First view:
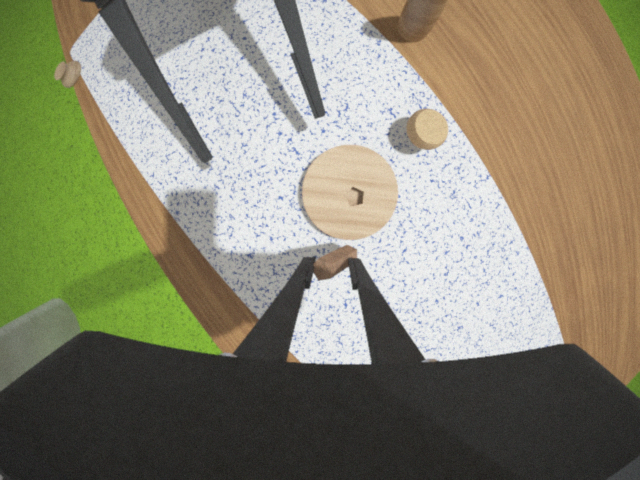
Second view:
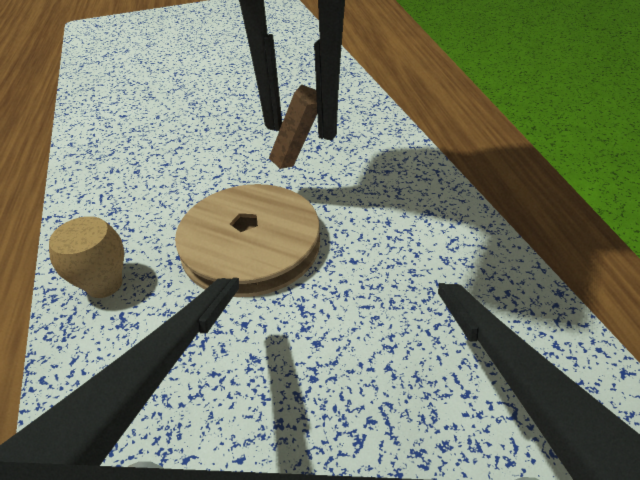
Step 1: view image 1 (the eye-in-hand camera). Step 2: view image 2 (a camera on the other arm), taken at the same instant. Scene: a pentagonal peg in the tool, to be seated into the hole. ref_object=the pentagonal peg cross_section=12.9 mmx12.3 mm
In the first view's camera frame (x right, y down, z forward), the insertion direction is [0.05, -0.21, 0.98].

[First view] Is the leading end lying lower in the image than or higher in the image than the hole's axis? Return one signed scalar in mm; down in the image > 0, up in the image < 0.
36.9
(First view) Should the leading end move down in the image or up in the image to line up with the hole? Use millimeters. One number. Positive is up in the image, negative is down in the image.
36.9
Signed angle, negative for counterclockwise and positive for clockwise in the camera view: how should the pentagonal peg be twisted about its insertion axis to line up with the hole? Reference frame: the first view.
5°
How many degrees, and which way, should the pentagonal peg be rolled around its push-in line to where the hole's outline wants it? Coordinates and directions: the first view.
5° clockwise.
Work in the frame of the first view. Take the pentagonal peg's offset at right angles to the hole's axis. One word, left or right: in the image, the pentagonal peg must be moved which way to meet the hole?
right
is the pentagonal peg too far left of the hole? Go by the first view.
yes
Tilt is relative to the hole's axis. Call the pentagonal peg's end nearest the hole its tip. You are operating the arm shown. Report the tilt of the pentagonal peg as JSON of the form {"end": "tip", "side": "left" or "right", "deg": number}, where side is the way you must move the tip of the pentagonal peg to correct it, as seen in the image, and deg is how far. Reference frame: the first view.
{"end": "tip", "side": "left", "deg": 25}
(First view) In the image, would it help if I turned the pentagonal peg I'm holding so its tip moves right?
No
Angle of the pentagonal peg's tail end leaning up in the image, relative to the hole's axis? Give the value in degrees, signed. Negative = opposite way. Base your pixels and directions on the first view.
1
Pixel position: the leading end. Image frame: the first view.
(349,254)
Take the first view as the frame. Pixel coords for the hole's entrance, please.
(354,196)
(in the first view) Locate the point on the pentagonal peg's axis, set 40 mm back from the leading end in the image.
(322,270)
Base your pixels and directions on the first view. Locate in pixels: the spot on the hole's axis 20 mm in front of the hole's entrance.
(357,198)
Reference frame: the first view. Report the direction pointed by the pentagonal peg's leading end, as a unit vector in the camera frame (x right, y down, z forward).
[0.46, -0.17, 0.87]
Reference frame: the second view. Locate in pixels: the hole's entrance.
(244,221)
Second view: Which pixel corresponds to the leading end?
(281,159)
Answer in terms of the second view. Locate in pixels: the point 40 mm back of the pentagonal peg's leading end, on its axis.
(308,95)
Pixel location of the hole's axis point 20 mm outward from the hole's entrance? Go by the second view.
(237,187)
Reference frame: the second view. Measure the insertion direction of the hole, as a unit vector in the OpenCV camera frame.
[0.04, 0.71, 0.70]
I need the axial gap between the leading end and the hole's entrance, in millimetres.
11.2 mm
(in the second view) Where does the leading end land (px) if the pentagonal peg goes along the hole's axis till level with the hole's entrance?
(283,178)
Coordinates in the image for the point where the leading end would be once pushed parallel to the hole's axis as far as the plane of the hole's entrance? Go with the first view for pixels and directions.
(348,249)
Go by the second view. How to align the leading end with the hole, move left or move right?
left
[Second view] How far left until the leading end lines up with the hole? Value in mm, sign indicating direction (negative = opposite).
21.8
